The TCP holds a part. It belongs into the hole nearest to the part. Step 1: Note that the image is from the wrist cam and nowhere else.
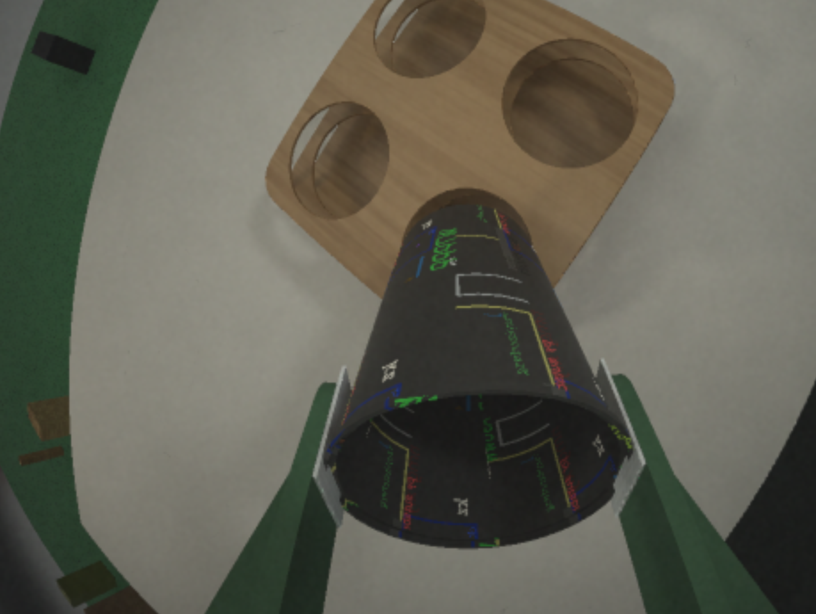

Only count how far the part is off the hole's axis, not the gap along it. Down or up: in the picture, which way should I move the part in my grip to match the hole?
up

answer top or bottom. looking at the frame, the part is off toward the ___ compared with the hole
bottom

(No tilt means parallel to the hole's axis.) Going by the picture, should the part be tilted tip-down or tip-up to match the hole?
tip-down

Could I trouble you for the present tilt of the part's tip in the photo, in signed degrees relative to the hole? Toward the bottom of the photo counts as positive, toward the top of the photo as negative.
-30°

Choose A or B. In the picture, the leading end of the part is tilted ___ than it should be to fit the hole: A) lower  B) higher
B

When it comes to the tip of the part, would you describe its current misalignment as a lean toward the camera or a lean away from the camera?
Away

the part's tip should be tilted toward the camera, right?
yes

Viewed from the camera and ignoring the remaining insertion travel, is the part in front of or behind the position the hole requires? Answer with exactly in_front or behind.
in_front

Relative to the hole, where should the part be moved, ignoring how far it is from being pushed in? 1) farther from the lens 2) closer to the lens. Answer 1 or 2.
1

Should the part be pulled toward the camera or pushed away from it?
pushed
